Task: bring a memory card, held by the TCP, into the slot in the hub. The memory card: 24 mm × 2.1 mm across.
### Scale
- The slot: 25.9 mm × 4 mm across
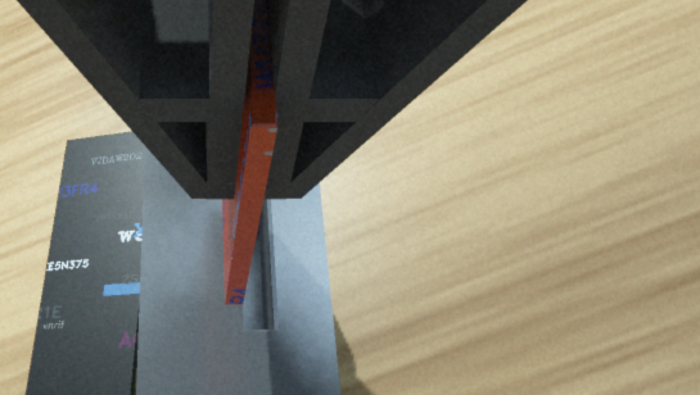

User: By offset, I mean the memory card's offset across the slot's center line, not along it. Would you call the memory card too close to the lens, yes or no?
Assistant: Yes
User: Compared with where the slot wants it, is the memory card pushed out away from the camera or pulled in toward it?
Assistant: Pulled in
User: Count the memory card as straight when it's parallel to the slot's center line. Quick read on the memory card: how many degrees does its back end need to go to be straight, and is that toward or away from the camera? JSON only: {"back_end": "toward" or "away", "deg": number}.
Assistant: {"back_end": "toward", "deg": 2}
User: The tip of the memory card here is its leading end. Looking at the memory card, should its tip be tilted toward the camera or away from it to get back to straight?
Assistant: away
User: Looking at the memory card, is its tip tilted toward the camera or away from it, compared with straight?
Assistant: toward
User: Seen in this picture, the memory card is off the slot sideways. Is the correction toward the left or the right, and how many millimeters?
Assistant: Toward the right, 3.5 mm
